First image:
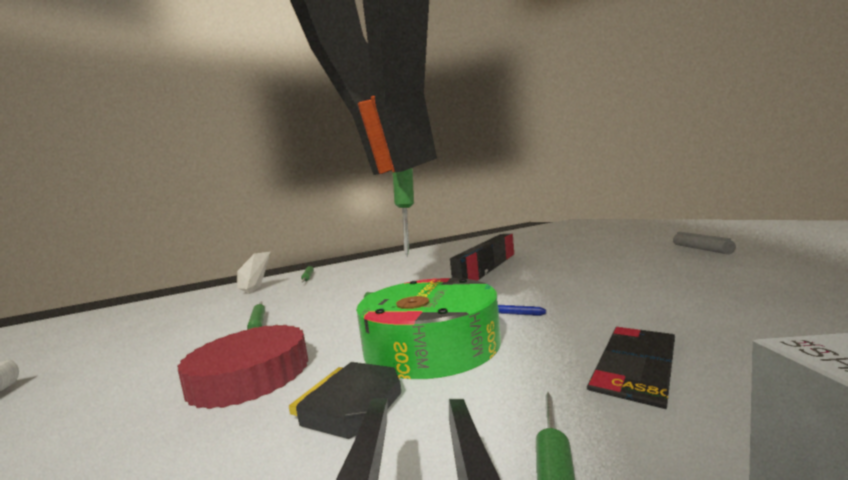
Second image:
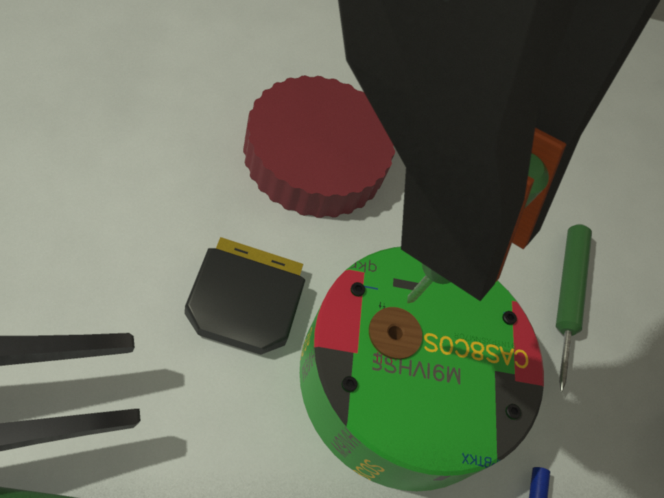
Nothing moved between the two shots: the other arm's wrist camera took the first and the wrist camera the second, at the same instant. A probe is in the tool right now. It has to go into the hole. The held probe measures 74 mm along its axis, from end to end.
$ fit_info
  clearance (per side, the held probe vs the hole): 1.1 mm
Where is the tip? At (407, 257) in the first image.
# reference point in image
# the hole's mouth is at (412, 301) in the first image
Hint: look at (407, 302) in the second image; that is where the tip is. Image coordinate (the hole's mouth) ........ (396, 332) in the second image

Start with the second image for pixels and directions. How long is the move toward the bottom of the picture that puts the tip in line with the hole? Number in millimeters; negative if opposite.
-0.9
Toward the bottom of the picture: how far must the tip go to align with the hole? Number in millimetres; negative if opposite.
-0.9
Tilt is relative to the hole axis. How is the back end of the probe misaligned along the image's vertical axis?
Tilted down
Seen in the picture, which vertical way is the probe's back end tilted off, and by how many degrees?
Down, 4°
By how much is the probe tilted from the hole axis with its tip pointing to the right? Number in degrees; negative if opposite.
0
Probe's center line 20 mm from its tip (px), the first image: (405, 217)
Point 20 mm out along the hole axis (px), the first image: (408, 263)
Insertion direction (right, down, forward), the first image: [0.12, 0.98, 0.14]
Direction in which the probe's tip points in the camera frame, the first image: [0.05, 0.99, 0.16]
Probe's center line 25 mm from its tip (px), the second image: (438, 268)
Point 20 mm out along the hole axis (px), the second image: (416, 306)
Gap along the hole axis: 23.6 mm
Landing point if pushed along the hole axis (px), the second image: (384, 333)
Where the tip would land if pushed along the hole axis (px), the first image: (412, 303)
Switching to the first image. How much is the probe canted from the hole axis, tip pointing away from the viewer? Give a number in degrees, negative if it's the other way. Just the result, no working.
1
